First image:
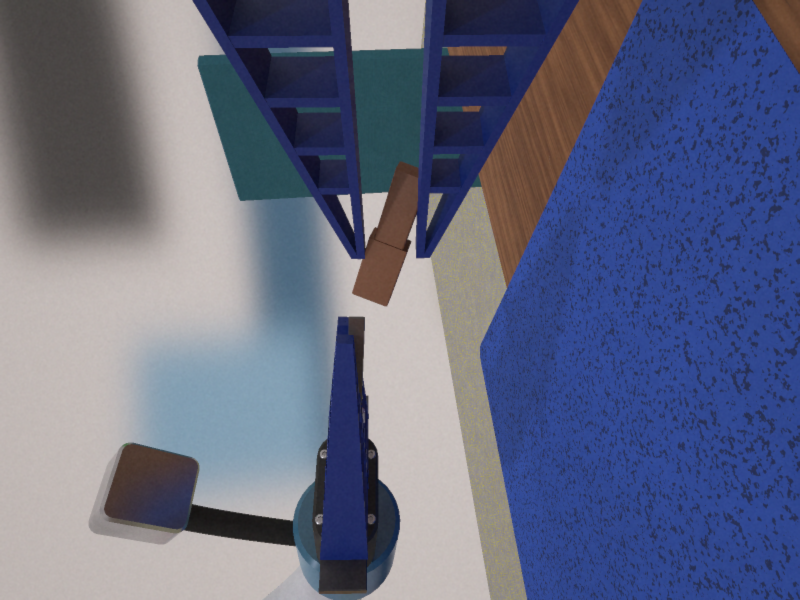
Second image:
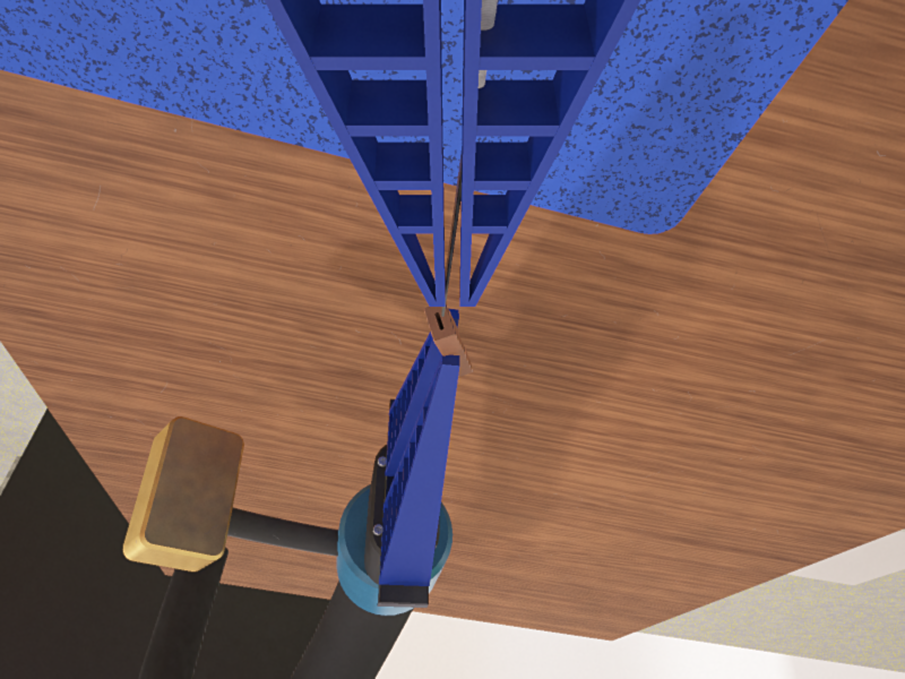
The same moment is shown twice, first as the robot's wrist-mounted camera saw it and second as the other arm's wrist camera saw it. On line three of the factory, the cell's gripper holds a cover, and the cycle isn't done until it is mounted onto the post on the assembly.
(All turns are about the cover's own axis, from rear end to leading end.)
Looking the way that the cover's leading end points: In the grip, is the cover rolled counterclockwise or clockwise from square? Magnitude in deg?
clockwise, 14°
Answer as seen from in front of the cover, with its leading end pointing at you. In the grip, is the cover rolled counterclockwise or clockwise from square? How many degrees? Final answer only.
counterclockwise, 14°
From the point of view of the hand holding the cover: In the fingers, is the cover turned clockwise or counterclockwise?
clockwise
